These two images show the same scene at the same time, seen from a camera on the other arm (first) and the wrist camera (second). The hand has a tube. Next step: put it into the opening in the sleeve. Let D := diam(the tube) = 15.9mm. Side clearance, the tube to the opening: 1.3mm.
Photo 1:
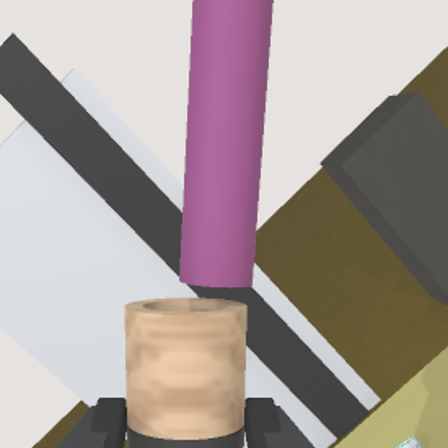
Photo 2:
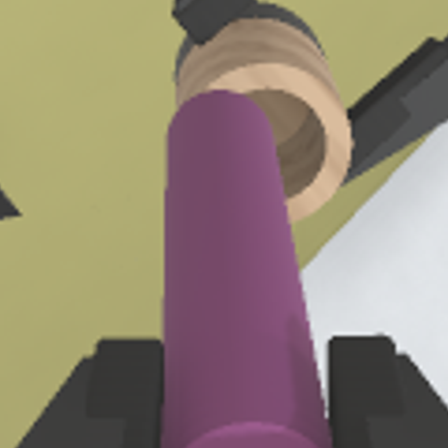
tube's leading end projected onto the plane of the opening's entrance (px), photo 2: (218, 132)
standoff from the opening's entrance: 4.5 mm
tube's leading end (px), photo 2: (219, 142)
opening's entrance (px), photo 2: (266, 147)
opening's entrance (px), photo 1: (185, 305)
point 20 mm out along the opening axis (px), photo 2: (276, 194)
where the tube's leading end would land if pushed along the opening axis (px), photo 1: (215, 303)

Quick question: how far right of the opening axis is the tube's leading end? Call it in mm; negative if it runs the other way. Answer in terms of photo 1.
6.5

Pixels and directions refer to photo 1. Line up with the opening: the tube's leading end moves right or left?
left
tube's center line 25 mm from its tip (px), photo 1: (223, 162)

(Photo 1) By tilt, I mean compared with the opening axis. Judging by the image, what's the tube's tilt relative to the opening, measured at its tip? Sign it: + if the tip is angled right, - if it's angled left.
-3°
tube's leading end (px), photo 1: (215, 282)

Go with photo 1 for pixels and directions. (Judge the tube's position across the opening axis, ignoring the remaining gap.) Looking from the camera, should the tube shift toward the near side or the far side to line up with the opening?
Near side

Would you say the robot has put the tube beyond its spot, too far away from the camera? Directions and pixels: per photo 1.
Yes
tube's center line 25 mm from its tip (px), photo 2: (224, 195)
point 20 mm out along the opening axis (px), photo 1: (185, 209)

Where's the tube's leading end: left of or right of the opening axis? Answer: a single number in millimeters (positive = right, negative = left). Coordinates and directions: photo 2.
-6.7

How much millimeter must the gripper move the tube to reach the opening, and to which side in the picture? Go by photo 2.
6.7 mm to the right
